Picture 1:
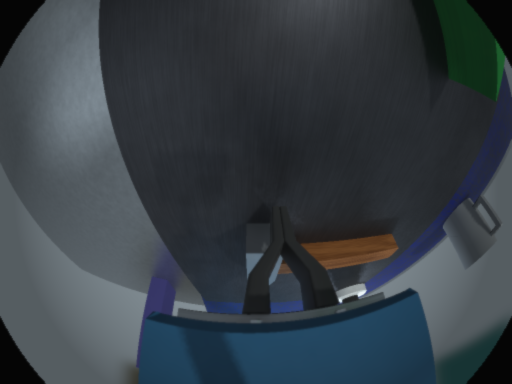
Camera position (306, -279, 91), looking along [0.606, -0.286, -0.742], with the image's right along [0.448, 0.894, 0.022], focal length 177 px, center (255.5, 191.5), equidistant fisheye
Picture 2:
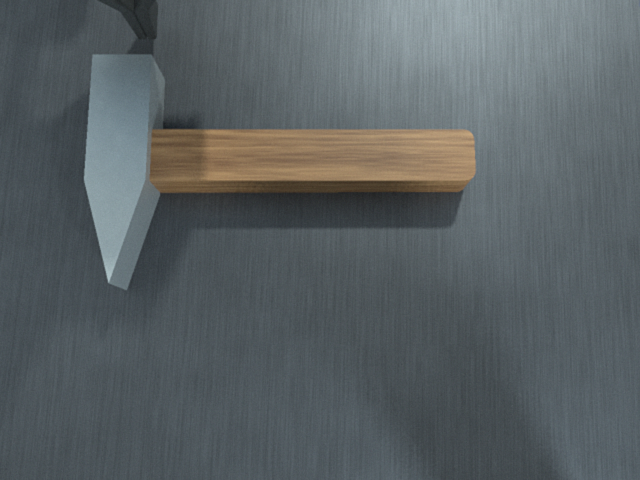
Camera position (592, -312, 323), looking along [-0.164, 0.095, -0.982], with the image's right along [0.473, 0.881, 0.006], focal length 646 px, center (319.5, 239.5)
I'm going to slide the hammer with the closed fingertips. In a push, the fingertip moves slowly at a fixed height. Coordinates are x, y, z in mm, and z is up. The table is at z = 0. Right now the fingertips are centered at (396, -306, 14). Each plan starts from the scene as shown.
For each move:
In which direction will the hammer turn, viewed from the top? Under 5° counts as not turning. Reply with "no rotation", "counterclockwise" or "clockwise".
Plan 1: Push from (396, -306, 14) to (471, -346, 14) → no rotation
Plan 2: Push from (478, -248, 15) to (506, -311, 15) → clockwise
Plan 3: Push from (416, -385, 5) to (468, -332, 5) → no rotation
